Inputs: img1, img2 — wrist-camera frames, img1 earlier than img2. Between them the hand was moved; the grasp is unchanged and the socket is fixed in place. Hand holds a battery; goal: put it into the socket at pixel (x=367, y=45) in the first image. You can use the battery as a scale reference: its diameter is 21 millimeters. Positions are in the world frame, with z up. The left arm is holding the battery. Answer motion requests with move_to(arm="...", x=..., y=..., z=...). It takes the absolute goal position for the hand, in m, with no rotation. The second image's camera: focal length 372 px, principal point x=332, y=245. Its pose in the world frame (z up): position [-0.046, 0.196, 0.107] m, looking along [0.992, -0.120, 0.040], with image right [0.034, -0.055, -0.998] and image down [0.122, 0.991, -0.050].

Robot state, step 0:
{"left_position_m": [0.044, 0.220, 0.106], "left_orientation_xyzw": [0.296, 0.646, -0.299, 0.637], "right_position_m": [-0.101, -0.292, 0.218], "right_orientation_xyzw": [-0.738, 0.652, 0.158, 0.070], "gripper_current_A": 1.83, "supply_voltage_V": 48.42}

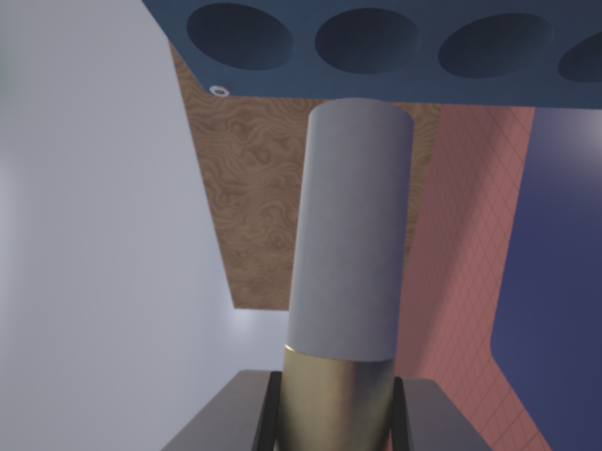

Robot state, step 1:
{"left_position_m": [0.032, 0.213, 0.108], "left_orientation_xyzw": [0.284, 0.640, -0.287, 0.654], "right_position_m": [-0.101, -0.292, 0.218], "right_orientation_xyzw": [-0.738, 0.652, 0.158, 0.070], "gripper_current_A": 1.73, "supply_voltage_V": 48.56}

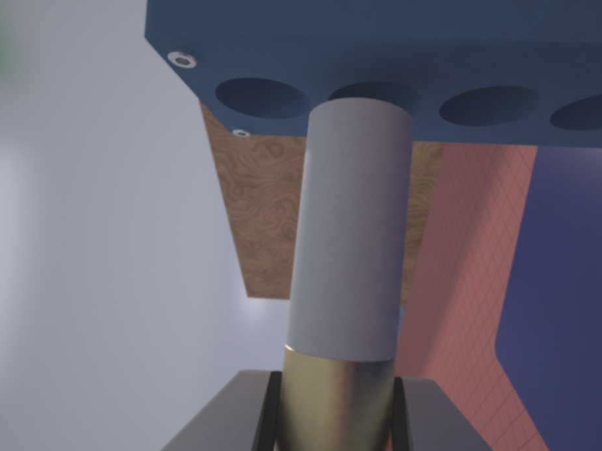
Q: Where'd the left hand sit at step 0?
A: [0.044, 0.220, 0.106]

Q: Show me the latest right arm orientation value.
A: [-0.738, 0.652, 0.158, 0.070]

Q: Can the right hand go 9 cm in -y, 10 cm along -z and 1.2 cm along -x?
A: move_to(arm="right", x=-0.113, y=-0.382, z=0.118)
